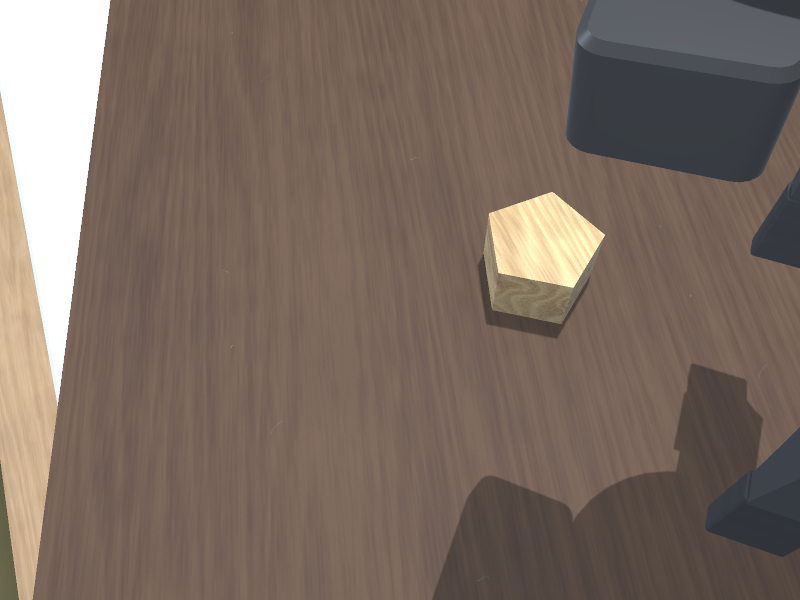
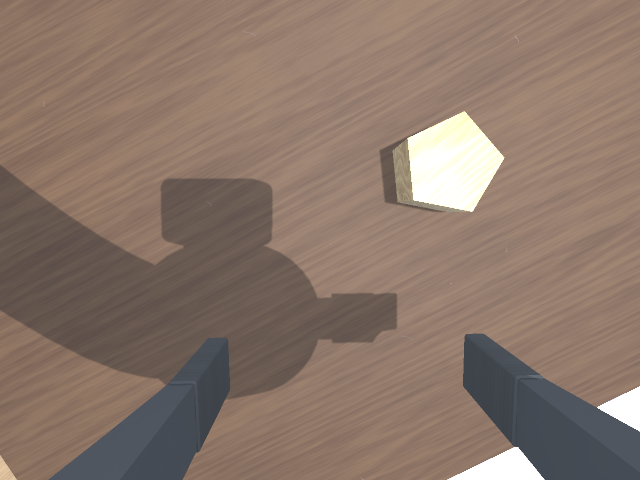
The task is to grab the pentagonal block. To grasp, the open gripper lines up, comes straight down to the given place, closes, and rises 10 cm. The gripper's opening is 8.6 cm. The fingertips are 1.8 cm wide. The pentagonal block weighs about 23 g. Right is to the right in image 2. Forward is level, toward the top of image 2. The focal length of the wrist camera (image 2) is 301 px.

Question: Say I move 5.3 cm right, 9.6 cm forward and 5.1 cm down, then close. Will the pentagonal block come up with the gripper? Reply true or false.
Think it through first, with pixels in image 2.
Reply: Open fingertips: [358, 133] and [526, 131]
Their height above the table: 1.1 cm
Way in: clear.
The fingers overlap it by 1.7 cm from their tips.
Width at the pads: 3.6 cm
Once gripped, the pads press on it about 20° from head-on.
Weight: about 23 g
Center of mass: [440, 168], 1.6 cm horizontally from the middle of where it's gripped
The pads can hold that.
Answer: true
